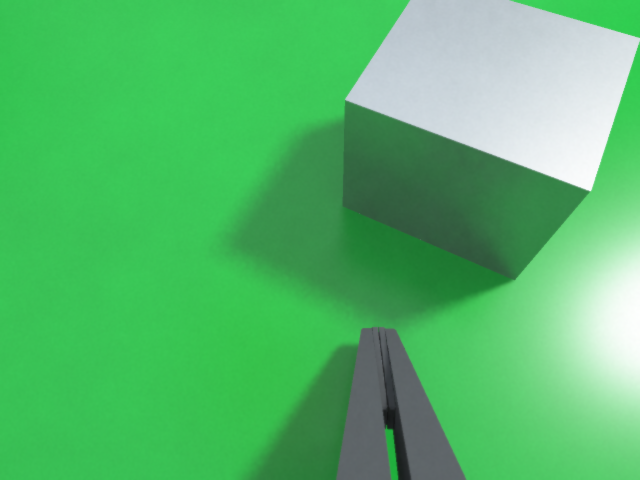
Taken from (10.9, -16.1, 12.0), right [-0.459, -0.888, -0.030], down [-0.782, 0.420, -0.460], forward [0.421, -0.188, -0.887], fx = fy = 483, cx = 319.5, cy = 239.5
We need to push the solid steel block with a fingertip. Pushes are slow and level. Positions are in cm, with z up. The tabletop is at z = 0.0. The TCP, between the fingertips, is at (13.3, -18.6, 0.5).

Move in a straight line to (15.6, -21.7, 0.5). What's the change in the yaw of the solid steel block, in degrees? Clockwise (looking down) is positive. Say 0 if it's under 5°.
0
